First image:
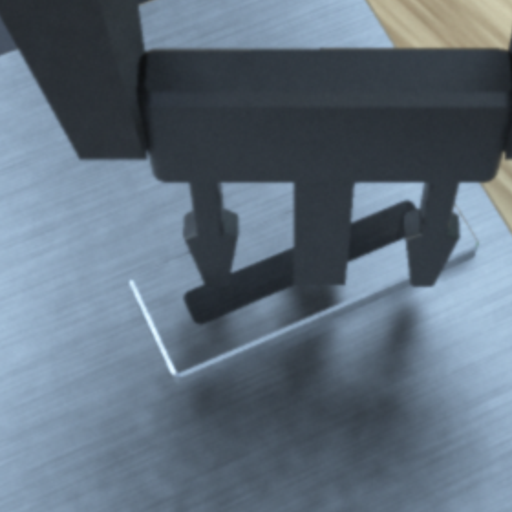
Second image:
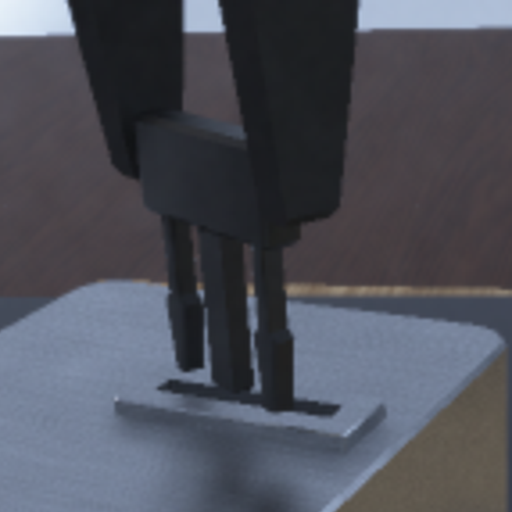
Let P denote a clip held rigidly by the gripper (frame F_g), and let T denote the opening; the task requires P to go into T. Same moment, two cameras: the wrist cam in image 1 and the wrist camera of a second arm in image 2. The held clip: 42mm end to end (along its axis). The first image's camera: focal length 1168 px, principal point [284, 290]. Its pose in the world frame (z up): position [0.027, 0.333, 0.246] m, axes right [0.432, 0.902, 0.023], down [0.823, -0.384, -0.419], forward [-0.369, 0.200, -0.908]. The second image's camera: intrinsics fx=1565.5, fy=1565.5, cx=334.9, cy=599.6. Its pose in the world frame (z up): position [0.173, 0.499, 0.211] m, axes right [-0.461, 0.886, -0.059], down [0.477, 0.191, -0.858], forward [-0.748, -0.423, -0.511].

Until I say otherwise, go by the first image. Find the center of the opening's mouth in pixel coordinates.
[306, 260]

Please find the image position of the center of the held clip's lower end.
[319, 272]

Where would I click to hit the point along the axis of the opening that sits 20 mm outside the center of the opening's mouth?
[313, 185]

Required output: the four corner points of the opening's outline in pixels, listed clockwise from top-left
[180, 294], [410, 197], [428, 228], [196, 327]

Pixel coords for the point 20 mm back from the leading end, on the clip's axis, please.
[322, 192]

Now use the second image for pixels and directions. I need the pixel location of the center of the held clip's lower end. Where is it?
[233, 387]

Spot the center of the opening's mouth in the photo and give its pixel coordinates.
[247, 397]

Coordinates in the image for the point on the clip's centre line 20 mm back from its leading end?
[222, 268]

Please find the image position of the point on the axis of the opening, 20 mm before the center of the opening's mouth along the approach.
[236, 283]

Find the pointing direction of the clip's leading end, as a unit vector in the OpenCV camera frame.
[0.05, 0.88, 0.48]

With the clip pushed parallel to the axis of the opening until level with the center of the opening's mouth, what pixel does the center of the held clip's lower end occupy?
[235, 406]

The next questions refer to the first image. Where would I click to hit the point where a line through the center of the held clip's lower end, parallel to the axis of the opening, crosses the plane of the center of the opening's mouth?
[318, 283]

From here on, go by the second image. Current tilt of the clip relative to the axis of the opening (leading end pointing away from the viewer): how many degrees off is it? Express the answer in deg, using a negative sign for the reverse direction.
-2

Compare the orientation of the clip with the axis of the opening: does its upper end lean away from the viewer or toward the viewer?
away

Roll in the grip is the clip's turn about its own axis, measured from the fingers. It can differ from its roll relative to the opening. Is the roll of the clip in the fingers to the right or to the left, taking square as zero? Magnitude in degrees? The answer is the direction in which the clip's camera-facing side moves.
0°

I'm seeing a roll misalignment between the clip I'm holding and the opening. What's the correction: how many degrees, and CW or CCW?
26° CCW

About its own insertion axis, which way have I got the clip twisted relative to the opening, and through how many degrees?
Clockwise, through 26 degrees.

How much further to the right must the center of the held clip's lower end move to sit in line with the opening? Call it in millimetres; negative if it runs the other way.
2.1

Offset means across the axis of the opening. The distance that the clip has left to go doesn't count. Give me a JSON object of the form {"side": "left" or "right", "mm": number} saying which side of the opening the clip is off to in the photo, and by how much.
{"side": "left", "mm": 2.1}

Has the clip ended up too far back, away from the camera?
No

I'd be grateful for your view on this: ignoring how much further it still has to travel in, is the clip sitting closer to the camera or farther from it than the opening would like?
closer

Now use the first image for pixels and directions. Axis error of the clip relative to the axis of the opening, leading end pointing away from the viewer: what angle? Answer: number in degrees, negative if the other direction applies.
-1
